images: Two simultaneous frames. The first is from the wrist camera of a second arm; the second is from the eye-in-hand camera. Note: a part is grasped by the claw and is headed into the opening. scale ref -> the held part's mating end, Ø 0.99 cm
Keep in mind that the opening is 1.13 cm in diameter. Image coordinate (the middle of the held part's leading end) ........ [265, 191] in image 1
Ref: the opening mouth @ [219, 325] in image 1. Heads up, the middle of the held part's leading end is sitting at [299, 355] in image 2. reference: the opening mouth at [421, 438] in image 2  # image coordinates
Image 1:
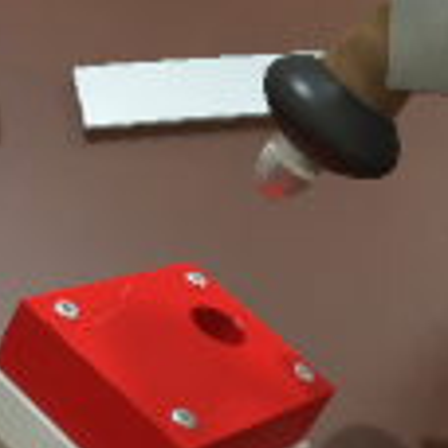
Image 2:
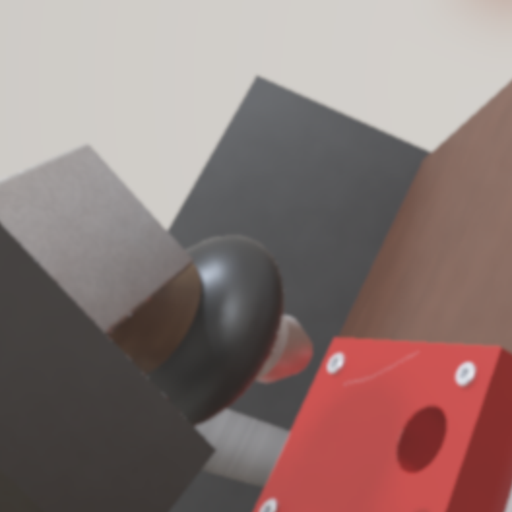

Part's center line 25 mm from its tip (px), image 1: [360, 84]
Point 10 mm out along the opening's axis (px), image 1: [244, 282]
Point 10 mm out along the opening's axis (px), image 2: [380, 419]
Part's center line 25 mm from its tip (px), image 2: [155, 315]
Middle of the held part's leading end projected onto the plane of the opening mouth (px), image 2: [418, 413]
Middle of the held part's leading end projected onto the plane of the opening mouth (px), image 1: [194, 313]
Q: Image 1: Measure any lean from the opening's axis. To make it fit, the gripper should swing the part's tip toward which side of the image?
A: Right
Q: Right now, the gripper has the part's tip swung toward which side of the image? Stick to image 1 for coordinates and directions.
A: Left
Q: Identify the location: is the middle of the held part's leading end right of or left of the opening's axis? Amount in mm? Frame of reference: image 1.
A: Left, 5 mm
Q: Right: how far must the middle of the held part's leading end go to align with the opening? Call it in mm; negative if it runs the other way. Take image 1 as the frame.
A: 5
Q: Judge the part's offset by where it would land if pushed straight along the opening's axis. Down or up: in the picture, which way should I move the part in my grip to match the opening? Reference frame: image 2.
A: down
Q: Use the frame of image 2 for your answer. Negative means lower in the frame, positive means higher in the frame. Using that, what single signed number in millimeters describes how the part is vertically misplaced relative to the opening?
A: +3 mm
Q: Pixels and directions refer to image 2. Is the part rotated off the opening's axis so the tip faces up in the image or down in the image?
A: Up
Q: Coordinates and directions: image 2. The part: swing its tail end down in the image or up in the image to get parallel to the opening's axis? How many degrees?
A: Up, 7°
